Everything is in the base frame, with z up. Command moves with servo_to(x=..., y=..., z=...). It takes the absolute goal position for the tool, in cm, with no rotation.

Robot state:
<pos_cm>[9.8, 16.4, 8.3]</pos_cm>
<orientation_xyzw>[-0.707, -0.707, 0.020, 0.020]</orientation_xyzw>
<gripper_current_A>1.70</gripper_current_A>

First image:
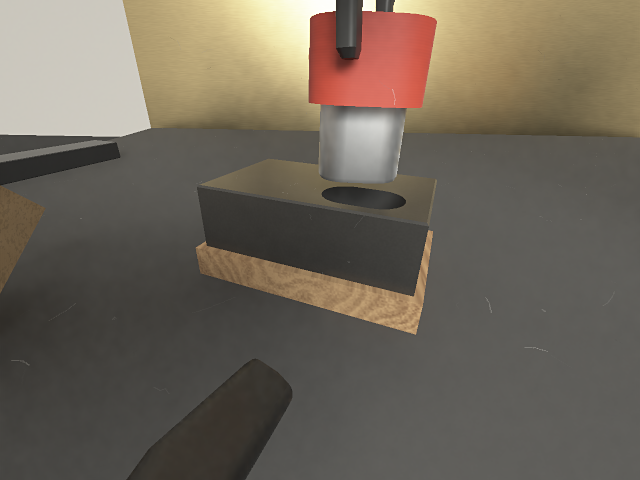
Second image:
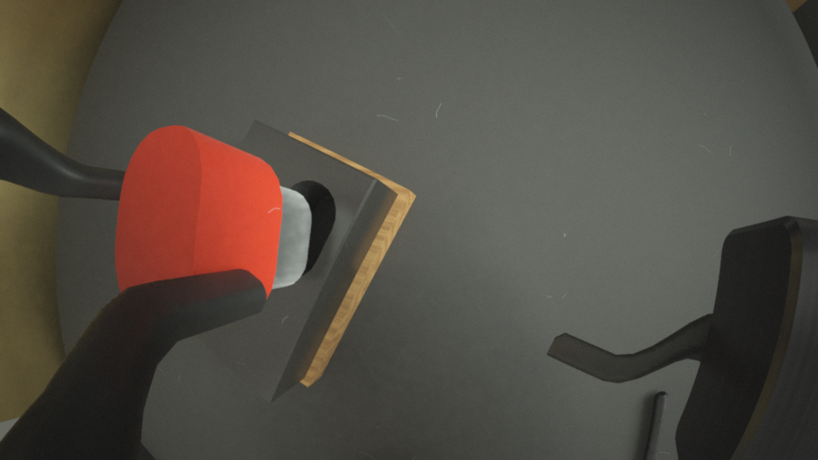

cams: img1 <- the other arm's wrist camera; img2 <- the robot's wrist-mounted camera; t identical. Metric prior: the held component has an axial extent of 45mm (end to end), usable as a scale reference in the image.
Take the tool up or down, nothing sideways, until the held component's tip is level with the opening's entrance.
servo_to(x=9.8, y=16.4, z=7.5)
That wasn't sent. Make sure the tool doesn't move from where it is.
servo_to(x=9.8, y=16.4, z=8.3)
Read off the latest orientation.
[-0.707, -0.707, 0.020, 0.020]
